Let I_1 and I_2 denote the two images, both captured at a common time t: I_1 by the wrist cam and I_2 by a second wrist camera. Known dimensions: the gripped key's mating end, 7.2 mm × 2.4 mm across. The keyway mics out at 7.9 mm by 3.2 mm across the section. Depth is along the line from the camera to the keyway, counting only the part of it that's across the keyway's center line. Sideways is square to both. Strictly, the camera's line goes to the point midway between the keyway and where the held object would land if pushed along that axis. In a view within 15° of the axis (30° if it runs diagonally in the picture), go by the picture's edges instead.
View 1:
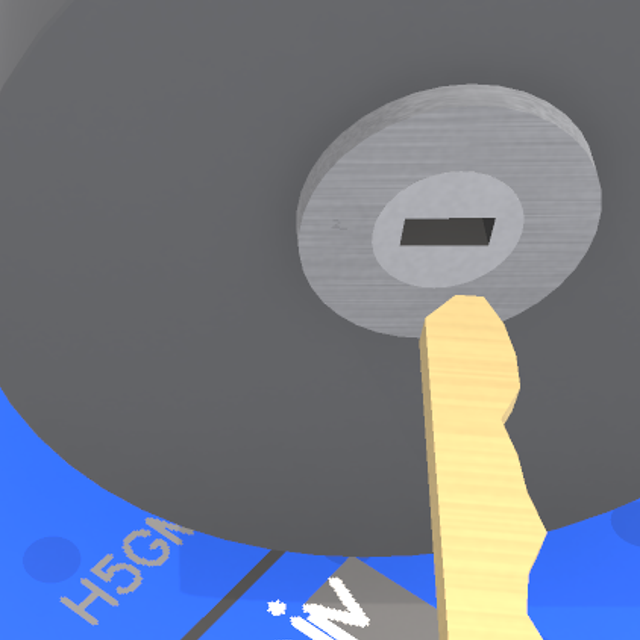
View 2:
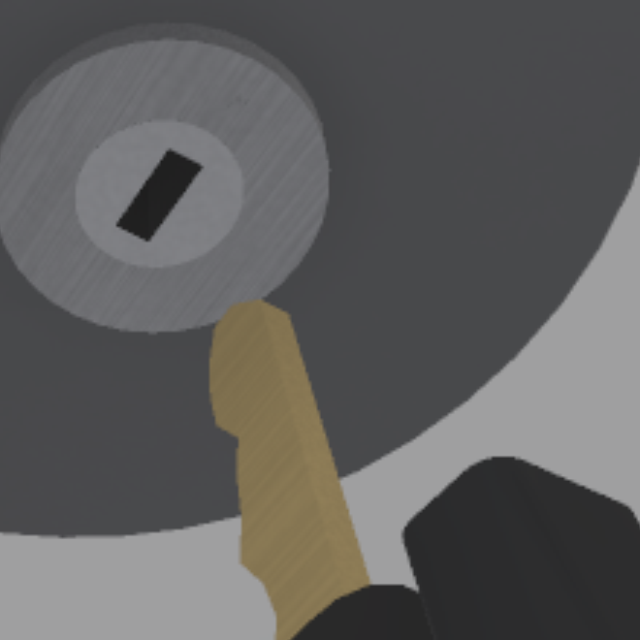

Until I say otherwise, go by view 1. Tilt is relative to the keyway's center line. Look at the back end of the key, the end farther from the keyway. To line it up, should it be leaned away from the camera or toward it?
Away
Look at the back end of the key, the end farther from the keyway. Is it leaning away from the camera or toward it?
Toward it
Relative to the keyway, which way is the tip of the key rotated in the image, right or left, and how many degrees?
Right, 3 degrees
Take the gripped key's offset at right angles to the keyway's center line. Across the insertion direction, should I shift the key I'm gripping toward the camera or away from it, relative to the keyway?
I should shift it away from the camera.
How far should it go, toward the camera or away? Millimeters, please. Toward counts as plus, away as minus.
-6 mm
